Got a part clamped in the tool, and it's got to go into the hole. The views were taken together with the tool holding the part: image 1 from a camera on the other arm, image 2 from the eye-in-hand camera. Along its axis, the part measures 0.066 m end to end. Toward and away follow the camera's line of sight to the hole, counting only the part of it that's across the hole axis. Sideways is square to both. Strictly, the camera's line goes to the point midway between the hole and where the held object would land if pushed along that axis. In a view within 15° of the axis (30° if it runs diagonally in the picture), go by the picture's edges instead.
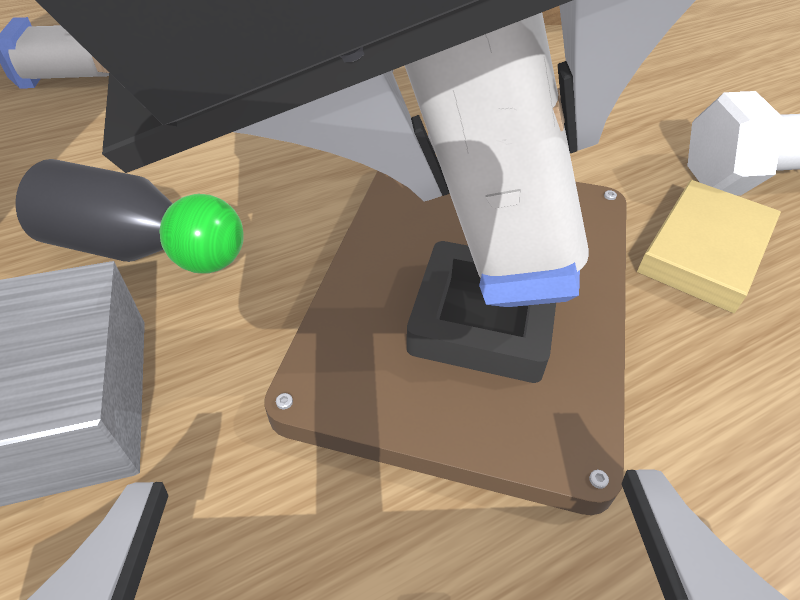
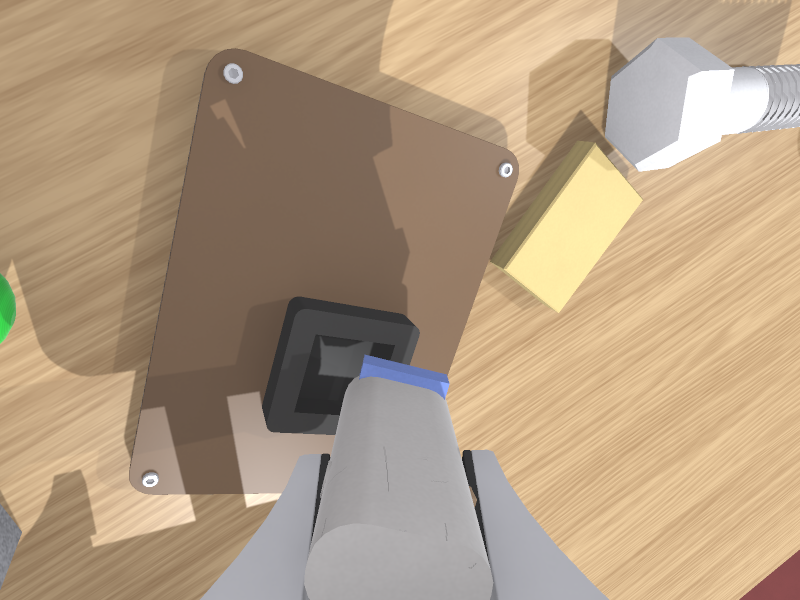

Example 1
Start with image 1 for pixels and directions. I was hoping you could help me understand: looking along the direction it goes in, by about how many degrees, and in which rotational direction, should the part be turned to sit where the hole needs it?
1.8° clockwise

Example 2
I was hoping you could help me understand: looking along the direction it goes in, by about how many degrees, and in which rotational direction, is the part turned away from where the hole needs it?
1.8° counterclockwise

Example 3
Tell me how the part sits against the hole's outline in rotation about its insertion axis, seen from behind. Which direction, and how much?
Counterclockwise, 1.8 degrees

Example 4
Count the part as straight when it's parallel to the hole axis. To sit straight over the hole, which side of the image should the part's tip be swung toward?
Left

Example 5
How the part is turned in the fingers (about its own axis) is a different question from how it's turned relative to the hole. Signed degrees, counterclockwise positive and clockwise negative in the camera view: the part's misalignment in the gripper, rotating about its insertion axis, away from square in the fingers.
-15.7°

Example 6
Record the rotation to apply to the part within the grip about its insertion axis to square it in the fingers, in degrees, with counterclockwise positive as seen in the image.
+15.7°

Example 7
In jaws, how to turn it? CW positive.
-15.7°

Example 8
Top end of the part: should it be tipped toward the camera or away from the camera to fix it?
toward

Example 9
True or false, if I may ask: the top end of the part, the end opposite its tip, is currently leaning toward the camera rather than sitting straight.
False

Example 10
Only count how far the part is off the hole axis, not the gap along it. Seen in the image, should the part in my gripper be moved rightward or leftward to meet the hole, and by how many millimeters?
Leftward, 12 mm
